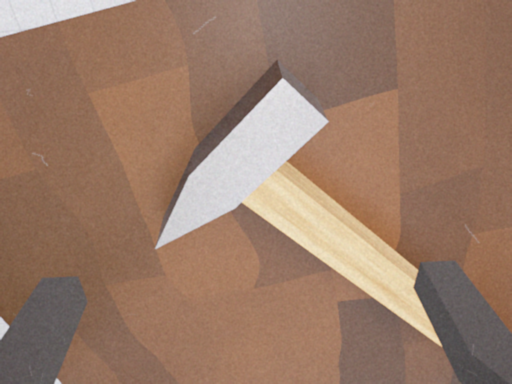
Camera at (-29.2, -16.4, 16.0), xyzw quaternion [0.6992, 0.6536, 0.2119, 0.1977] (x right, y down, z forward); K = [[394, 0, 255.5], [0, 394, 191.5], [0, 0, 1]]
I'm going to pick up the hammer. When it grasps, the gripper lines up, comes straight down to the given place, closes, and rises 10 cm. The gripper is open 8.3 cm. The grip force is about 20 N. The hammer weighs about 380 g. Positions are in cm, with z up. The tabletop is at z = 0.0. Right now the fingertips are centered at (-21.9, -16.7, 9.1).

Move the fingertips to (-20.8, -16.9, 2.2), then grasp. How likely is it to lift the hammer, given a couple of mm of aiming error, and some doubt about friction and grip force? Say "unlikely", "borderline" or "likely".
borderline

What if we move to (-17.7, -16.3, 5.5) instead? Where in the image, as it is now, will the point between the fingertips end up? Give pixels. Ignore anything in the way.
(265, 288)

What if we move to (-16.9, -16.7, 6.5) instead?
(257, 324)

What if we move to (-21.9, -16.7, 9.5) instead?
(250, 296)

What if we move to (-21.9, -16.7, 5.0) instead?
(247, 191)

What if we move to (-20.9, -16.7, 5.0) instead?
(249, 215)

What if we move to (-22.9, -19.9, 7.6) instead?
(126, 223)
